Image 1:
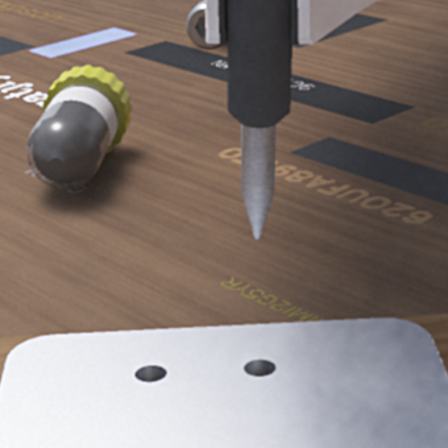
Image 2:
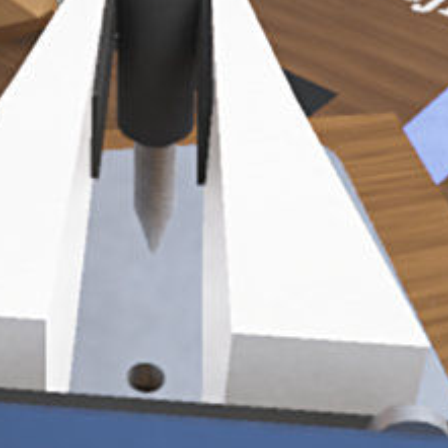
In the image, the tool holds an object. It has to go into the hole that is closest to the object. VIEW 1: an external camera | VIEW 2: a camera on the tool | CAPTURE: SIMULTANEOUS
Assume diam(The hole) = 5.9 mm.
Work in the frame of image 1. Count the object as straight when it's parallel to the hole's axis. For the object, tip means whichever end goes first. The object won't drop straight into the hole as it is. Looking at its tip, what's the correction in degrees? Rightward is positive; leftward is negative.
+2°
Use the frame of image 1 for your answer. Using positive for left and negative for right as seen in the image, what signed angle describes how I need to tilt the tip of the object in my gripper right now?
-2°
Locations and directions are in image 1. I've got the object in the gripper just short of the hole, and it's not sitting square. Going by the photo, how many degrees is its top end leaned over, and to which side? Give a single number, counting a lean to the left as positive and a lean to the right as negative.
-2°
